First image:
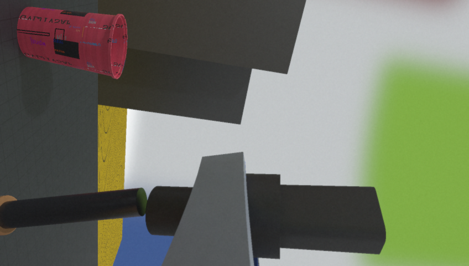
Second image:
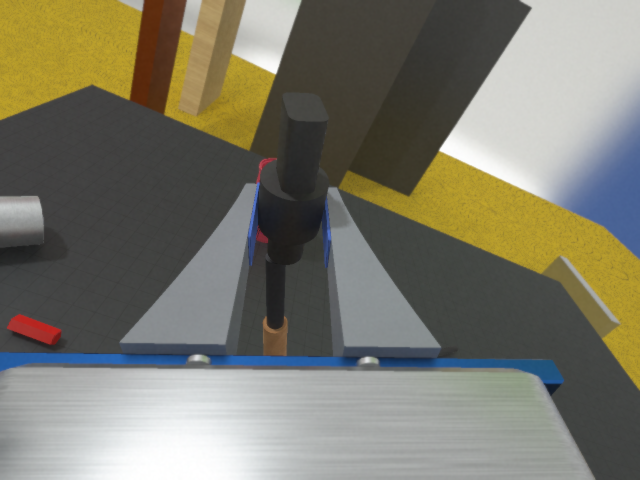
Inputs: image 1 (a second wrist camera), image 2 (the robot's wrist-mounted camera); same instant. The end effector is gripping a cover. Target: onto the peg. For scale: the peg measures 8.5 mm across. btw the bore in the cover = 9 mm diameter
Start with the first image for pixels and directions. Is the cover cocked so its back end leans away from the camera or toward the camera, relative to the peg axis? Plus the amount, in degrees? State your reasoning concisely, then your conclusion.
Leading end at [155, 210]
50 mm back along its center line: [323, 217]
If it were straight, that would be at [320, 194]
The difference has a component of 0.8 px toward the camera
At about 0.55 px/mm, that's 0.8 / 0.55 = 1.5 mm
Its back end leans asin(1.5 / 50) = 2° that way, so its leading end points away from the camera
Answer: Toward, 2°
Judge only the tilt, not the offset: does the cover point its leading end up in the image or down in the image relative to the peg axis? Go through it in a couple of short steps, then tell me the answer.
Leading end at [155, 210]
50 mm back along its center line: [323, 217]
If it were straight, that would be at [320, 194]
The difference has a component of 22.8 px down in the image
At about 3.6 px/mm, that's 22.8 / 3.6 = 6.3 mm
Its back end leans asin(6.3 / 50) = 7° that way, so its leading end points up in the image
Answer: Up
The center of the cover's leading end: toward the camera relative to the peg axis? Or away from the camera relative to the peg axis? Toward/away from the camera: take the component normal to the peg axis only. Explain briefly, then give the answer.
The first image: leading end at [155, 210], peg at [141, 201]
The second image: leading end at [285, 251], peg at [275, 256]
Let g be the gap along the axis, d the offset away from the first image's camera, and s the offset downward in the first image
s ≈ 2.8 mm
In the first image it looks 3.7 mm out along the axis: 0.92 g + 0.38 d - 0.01 s = 3.7
In the second image it looks 3.7 mm across the axis (right is positive): 0.72 d + 0.69 s = 3.7
Solving: g = 3.0 mm, d = 2.5 mm
Answer: Away
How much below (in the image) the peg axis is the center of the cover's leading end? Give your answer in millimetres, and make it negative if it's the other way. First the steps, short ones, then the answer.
Leading end at [155, 210], peg at [141, 201]
Gap along the axis ≈ 3.0 mm
Pushed straight on, it lands at [145, 210]
Its miss has a component of 9.4 px down in the image
Scale that way ≈ 3.37 px/mm
Offset = 9.4 / 3.37 = 2.8 mm
Answer: 2.8
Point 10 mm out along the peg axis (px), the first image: [174, 198]
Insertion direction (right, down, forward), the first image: [-0.99, 0.11, 0.09]
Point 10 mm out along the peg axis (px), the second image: [275, 238]
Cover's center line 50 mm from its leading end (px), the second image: [299, 147]
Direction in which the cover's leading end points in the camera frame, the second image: [-0.15, 0.69, 0.70]
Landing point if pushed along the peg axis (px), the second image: [284, 257]
